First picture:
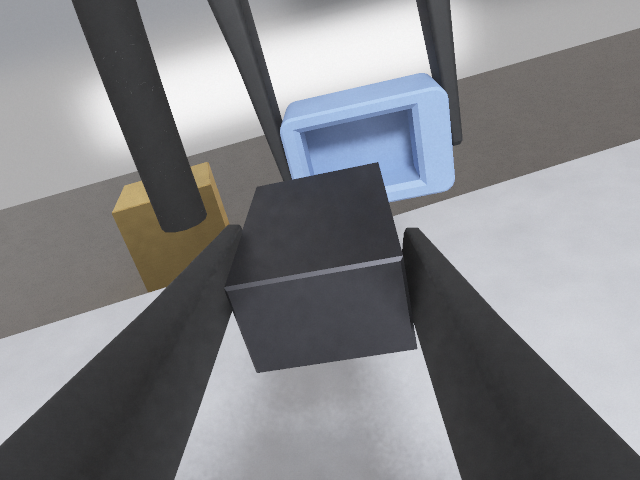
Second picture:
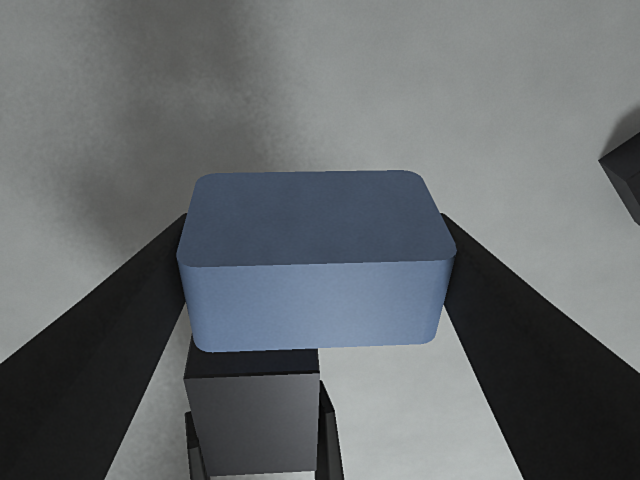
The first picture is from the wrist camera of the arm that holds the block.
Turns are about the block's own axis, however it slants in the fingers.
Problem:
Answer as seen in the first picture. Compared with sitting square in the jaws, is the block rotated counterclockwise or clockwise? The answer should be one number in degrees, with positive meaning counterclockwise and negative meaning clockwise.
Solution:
13

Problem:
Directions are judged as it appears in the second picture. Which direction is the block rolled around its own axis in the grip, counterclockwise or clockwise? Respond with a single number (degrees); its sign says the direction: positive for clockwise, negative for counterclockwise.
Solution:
13
